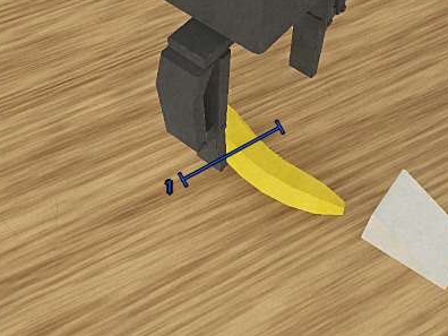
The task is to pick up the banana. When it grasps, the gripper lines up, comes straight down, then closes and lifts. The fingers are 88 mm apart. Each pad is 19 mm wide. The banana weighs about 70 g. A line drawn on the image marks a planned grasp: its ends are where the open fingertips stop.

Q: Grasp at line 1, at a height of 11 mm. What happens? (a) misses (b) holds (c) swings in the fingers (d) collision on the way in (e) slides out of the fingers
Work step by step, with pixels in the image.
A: Open fingertips: [182, 179] and [279, 127]
Way in: clear.
The fingers overlap it by 17 mm from their tips.
Width at the pads: 33 mm
Once gripped, the pads press on it about 5° from head-on.
Weight: about 70 g
Center of mass: [260, 159], 19 mm horizontally from the middle of where it's gripped
The pads can hold that.
Answer: b
